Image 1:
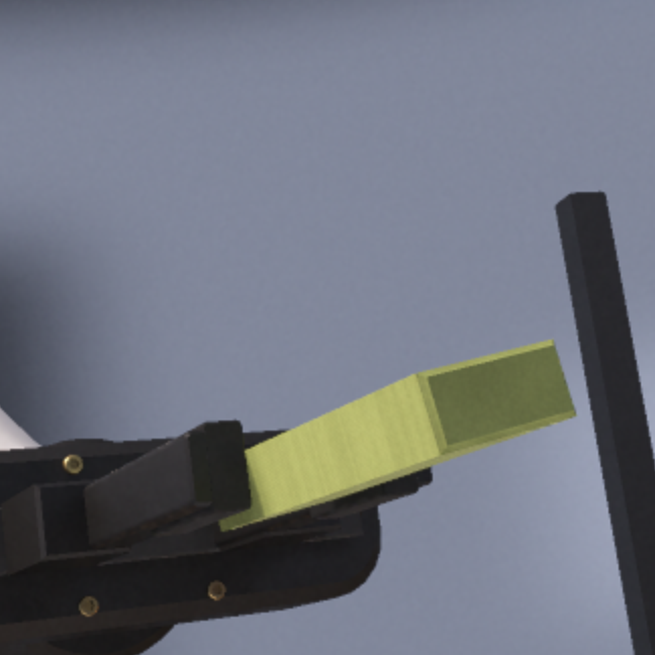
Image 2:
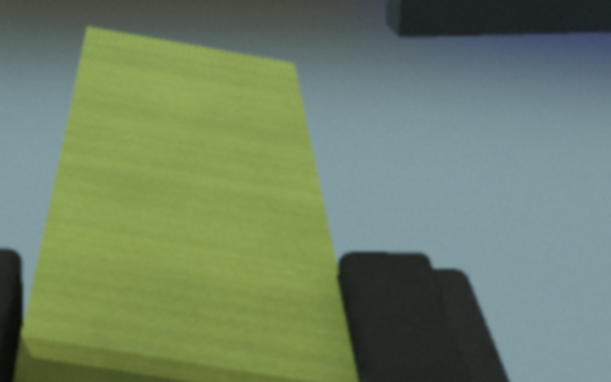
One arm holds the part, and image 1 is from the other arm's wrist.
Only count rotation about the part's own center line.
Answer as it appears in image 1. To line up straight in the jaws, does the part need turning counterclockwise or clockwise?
Clockwise

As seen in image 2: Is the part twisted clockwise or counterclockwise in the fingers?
Clockwise

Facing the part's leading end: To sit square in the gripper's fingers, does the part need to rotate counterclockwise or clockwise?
Clockwise

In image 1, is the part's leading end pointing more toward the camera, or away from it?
Toward
